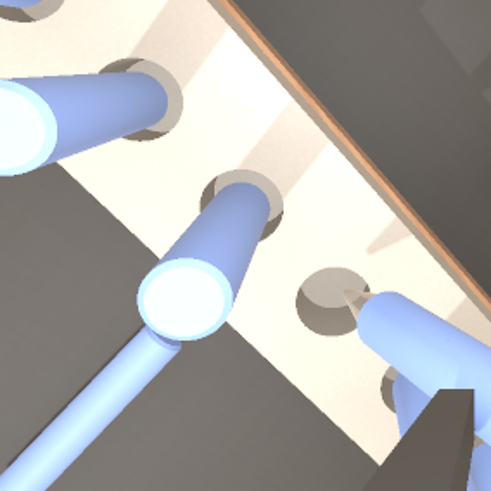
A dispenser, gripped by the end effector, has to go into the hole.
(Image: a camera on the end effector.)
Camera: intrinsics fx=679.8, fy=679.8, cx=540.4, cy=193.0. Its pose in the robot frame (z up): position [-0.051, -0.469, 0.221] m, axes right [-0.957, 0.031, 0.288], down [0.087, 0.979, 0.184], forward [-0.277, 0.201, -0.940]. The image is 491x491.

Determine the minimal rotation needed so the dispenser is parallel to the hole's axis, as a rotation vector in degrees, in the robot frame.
[0, 20, 0]
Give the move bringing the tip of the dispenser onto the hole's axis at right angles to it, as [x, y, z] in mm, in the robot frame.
[3.2, 5.6, 0.0]
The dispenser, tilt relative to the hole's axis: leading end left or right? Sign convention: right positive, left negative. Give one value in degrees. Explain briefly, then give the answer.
Leading end at [346, 293]
50 mm back along its center line: [455, 368]
If it were straight, that would be at [353, 395]
The difference has a component of 104.0 px right
At about 6.23 px/mm, that's 104.0 / 6.23 = 16.7 mm
Its tail end leans asin(16.7 / 50) = 20° that way, so its leading end points left
Answer: -20
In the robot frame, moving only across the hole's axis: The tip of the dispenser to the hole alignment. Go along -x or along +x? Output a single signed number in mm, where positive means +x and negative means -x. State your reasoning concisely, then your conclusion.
Move right ≈ -2.9 mm, along [-1.00, 0.05, 0.00]
Move to the far side ≈ 5.7 mm, along [0.05, 1.00, 0.00]
x: -2.9 × -1.0 + 5.7 × 0.05 = 3.2 mm
Answer: +3.2
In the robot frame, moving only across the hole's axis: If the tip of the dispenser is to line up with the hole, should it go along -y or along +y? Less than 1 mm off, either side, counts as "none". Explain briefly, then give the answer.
Move right ≈ -2.9 mm, along [-1.00, 0.05, 0.00]
Move to the far side ≈ 5.7 mm, along [0.05, 1.00, 0.00]
y: -2.9 × 0.05 + 5.7 × 1.0 = 5.6 mm
Answer: +y
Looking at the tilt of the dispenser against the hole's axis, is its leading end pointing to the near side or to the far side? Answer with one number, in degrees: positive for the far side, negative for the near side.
+2
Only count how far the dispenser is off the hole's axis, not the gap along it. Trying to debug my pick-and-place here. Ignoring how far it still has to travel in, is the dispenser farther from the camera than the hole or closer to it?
Closer
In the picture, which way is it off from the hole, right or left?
right
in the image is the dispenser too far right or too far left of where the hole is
too far right
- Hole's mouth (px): [334, 301]
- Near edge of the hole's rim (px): [333, 266]
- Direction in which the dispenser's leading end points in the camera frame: [-0.59, -0.14, 0.79]
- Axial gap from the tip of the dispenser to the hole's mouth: 11.3 mm
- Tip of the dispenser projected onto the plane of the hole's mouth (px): [346, 278]
